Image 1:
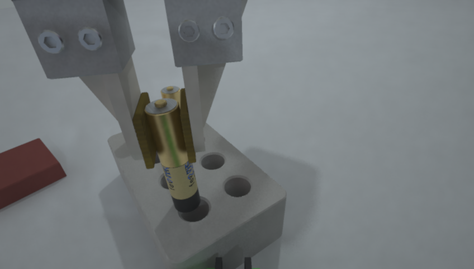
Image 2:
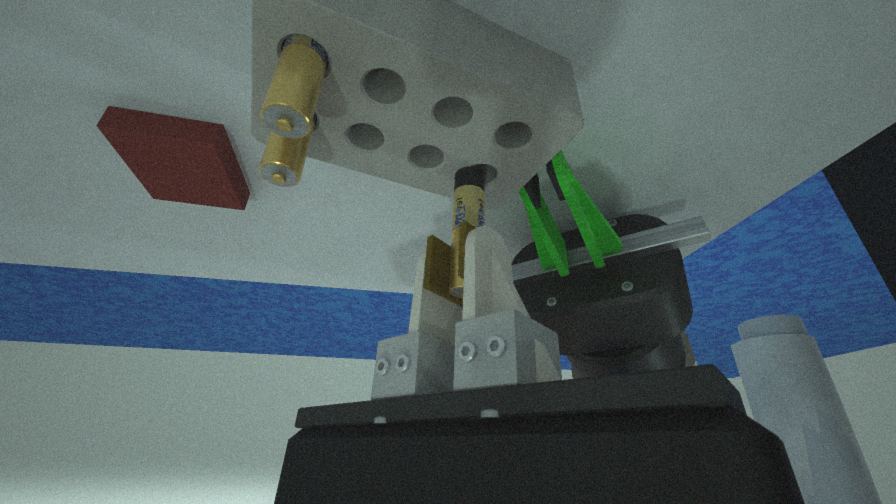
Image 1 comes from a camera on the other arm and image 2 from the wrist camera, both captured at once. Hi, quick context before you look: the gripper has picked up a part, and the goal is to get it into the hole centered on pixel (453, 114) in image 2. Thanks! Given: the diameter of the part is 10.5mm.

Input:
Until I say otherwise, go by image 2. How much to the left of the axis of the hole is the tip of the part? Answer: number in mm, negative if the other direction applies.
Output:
-5
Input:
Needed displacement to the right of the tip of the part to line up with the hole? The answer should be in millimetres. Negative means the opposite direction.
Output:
-5
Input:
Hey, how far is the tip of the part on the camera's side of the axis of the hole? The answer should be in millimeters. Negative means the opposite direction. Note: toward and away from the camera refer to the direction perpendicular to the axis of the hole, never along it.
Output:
-27
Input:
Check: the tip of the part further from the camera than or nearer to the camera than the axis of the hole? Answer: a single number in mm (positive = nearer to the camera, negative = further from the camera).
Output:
-27
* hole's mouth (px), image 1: (212, 160)
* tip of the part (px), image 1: (187, 202)
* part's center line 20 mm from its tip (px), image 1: (177, 165)
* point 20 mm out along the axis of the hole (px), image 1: (208, 125)
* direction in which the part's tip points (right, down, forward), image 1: [0.08, 0.81, 0.59]
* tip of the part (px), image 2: (469, 175)
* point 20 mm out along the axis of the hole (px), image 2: (452, 168)
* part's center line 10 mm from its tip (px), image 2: (469, 199)
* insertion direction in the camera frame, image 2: [0.02, -0.88, 0.47]
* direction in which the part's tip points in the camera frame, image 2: [0.05, -0.89, 0.45]
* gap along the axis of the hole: 0 mm
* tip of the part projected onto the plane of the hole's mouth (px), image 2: (469, 174)
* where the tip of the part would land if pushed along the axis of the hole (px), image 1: (187, 203)
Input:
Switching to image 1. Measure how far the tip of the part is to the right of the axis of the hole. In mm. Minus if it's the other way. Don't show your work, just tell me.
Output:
-13
